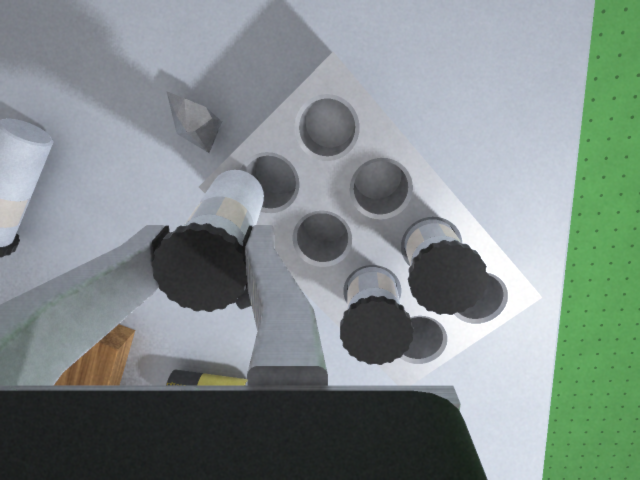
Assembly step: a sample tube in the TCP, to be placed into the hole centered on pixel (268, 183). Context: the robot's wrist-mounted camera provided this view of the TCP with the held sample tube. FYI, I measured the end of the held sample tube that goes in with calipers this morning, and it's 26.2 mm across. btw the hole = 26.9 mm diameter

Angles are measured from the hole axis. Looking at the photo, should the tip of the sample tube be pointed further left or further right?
It should be pointed further right.

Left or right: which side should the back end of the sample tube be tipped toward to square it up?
Left

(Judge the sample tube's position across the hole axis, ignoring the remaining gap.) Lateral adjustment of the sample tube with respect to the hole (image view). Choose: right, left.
Right

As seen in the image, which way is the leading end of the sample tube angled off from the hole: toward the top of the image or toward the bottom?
top

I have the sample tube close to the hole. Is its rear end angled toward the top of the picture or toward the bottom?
Bottom

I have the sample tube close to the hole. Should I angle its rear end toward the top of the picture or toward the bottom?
Top

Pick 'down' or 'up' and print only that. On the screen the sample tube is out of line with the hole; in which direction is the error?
down
